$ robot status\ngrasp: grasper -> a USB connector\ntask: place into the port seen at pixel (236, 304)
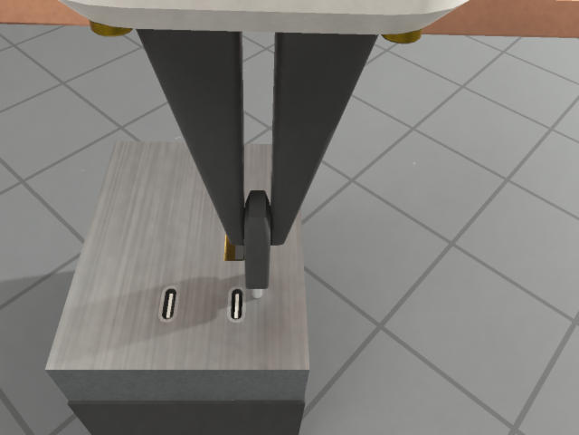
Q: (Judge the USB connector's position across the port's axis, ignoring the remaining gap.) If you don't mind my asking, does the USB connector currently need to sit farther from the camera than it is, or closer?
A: closer

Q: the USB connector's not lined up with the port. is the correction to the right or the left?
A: to the left

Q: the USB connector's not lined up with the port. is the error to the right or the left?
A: to the right

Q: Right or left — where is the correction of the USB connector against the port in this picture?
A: Left
